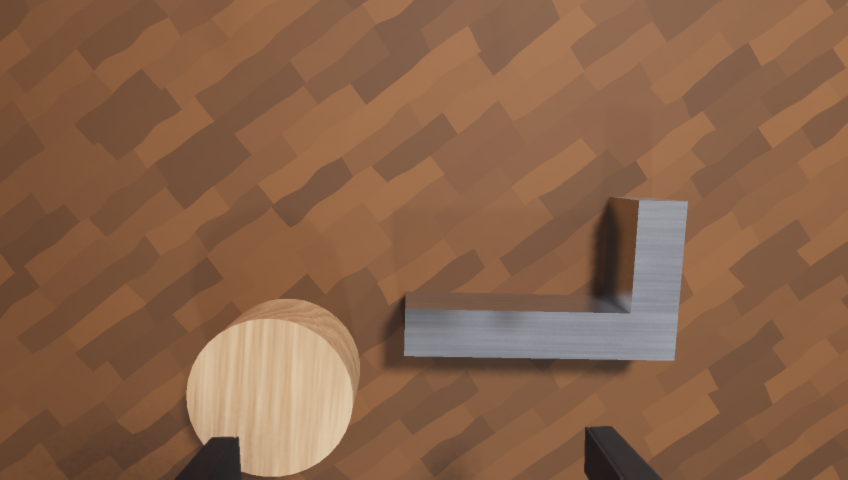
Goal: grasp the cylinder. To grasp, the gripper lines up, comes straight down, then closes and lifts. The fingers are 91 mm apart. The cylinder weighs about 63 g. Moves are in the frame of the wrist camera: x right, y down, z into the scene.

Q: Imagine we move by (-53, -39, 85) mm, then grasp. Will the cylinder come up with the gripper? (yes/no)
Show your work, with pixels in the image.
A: Open fingertips: (181, 284) and (400, 279)
Their height above the table: 9 mm
Way in: clear.
Between the pads: nothing. They close 3 mm to the side of it.
Answer: no
